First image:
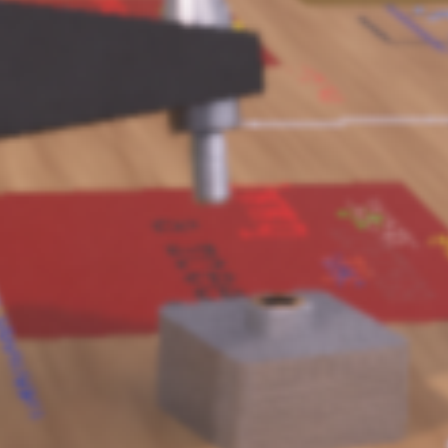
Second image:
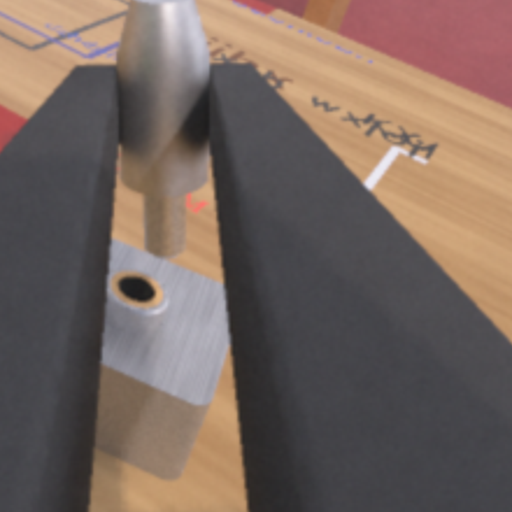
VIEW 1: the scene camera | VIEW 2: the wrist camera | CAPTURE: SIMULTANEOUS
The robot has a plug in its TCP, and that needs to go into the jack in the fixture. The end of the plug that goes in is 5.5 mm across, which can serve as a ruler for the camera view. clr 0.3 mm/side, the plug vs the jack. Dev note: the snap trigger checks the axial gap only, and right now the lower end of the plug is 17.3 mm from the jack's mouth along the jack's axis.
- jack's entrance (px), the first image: (278, 301)
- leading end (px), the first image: (212, 203)
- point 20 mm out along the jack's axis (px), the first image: (282, 175)
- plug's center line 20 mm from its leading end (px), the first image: (200, 72)
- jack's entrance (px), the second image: (136, 289)
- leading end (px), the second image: (165, 251)
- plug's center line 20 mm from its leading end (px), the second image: (163, 110)
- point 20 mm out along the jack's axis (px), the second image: (172, 181)
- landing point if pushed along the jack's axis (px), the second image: (131, 349)
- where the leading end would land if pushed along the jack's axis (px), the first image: (209, 314)
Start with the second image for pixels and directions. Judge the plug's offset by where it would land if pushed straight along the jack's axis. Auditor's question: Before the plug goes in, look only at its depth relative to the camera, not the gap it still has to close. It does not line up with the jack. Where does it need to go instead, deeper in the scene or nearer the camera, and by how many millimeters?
Deeper in the scene, 13.1 mm
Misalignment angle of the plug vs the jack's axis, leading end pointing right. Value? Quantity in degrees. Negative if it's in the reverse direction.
16.7
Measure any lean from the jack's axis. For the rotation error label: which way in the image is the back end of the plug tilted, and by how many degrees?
Left, 16.7°
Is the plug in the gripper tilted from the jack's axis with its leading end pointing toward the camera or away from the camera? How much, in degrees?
1.4° toward
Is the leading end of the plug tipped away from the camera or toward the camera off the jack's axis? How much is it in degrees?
1.4° toward
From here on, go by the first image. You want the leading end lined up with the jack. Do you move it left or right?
right
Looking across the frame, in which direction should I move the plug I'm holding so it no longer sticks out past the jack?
To the right.
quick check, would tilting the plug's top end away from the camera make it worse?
yes
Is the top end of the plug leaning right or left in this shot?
Left.
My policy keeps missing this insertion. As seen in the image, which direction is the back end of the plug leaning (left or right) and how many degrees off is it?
Left, 6.7 degrees
